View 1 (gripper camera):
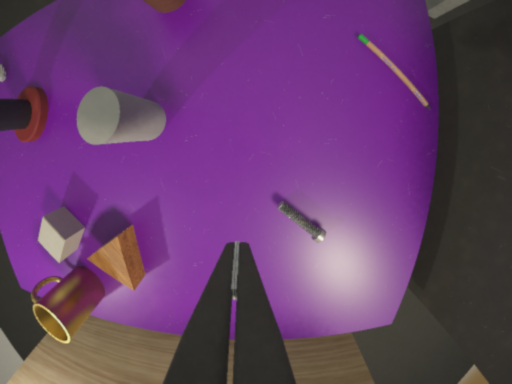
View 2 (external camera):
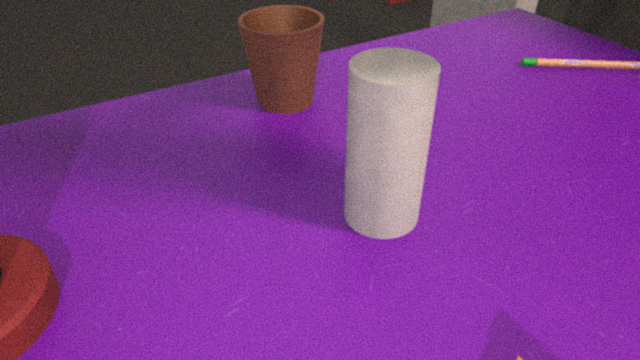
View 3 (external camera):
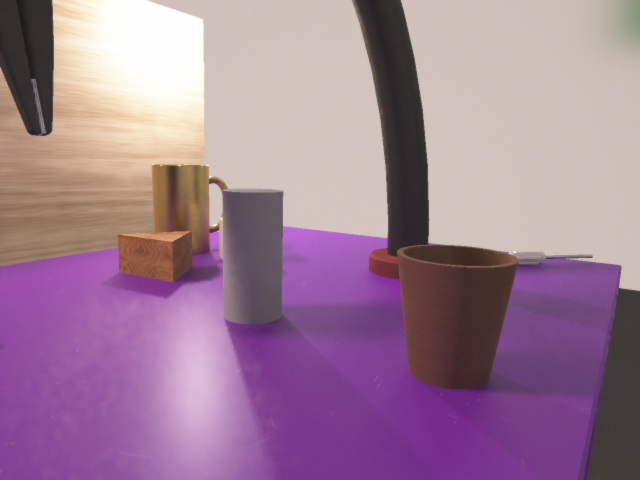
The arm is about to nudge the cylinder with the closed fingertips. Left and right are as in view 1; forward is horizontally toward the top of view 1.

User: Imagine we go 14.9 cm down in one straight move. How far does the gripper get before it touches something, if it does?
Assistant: About 13.9 cm
